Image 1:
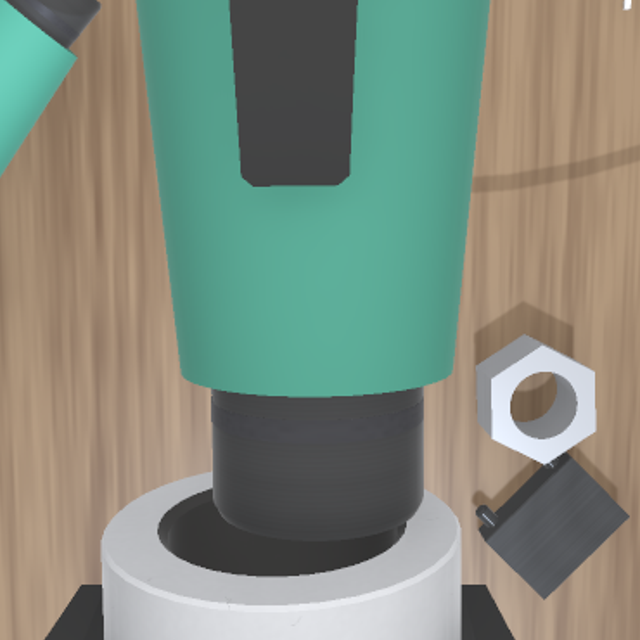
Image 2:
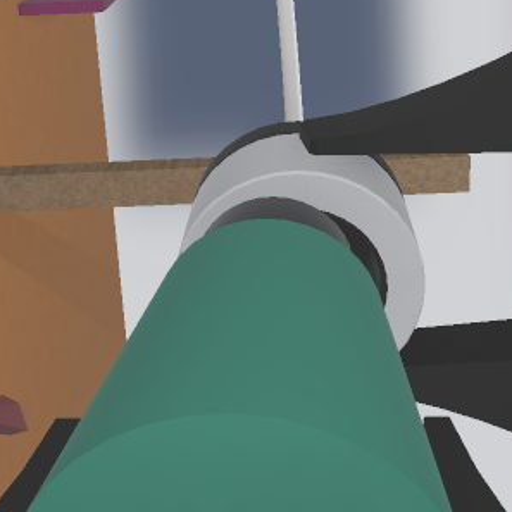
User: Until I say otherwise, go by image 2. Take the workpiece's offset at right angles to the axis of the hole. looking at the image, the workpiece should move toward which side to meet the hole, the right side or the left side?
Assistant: the right side
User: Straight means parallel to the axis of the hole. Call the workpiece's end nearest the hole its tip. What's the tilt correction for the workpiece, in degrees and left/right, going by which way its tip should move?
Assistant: 2° left
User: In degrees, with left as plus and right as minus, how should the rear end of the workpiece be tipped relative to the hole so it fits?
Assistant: -2°
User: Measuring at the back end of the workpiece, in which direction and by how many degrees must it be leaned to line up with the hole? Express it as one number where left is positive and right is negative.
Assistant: -2°
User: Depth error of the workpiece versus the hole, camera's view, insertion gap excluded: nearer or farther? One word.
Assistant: nearer
